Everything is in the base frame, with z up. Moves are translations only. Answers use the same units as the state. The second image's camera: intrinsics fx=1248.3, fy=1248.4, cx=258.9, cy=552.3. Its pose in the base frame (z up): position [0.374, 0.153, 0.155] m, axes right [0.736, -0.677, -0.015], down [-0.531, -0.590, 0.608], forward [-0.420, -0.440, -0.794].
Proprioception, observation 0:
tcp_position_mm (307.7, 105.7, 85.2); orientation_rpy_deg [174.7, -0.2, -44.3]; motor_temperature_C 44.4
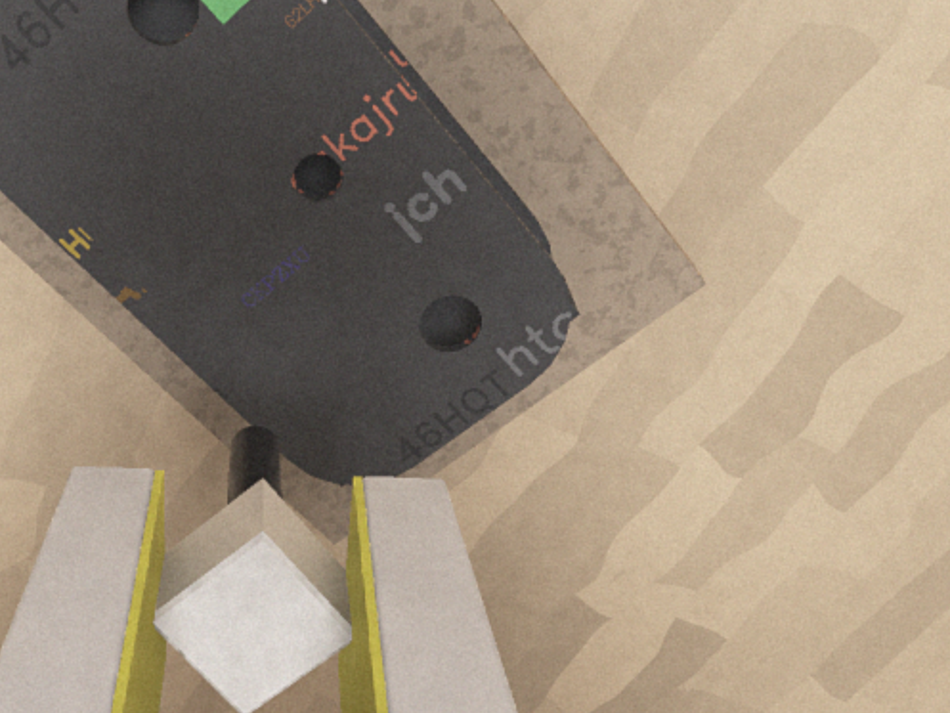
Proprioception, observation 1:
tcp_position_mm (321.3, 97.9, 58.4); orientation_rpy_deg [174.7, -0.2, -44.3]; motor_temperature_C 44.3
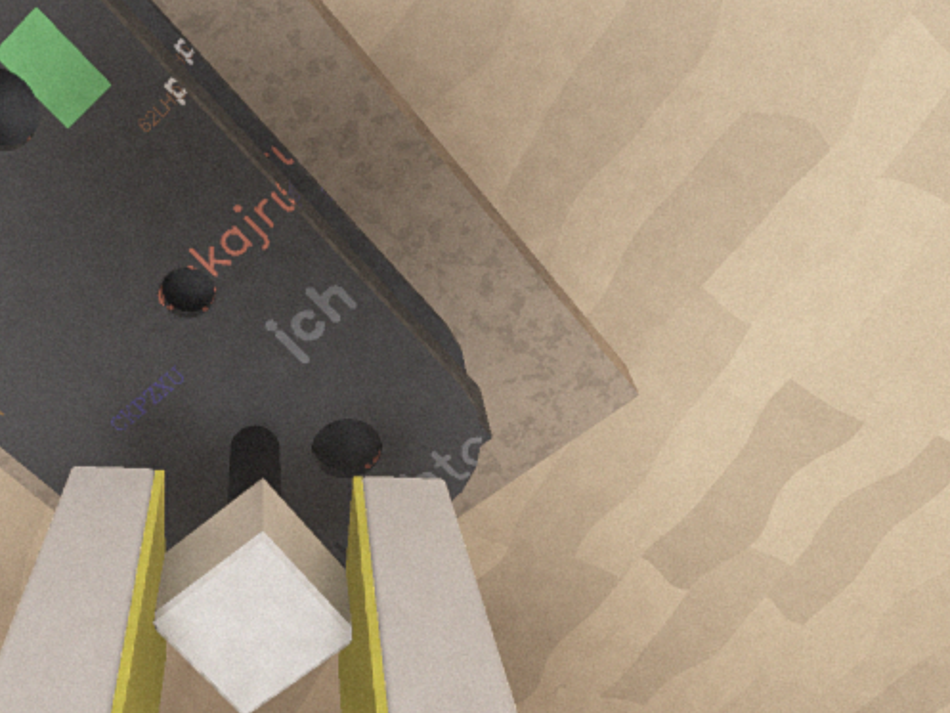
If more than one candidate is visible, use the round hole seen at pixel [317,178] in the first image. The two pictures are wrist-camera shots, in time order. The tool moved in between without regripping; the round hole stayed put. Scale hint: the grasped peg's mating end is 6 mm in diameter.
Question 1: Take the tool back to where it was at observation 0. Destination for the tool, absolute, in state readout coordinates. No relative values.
(307.7, 105.7, 85.2)
